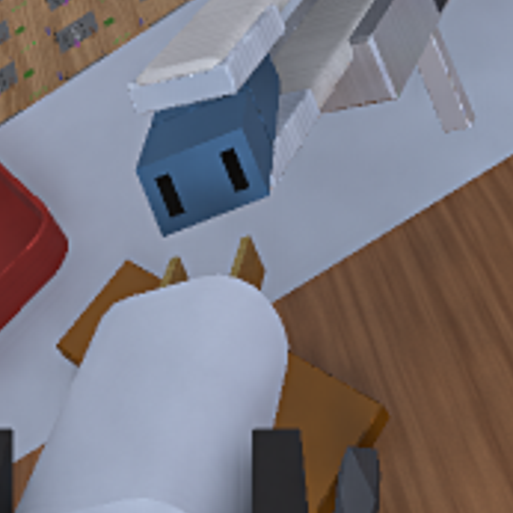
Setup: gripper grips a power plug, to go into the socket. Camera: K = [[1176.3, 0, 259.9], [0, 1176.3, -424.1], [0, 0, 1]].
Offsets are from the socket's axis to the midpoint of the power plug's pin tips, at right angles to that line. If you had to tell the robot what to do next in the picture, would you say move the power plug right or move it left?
I'd say move it left.
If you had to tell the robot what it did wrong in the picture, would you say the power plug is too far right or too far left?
I'd say it's too far right.
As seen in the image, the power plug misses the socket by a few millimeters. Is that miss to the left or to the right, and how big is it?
To the right, 5.2 mm
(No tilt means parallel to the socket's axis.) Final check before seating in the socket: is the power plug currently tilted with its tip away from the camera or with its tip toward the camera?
It is tilted with its tip 8° toward the camera.
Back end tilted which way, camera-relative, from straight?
Away from the camera.
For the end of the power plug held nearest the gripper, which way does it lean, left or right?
left
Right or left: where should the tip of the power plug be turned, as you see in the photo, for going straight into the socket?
left
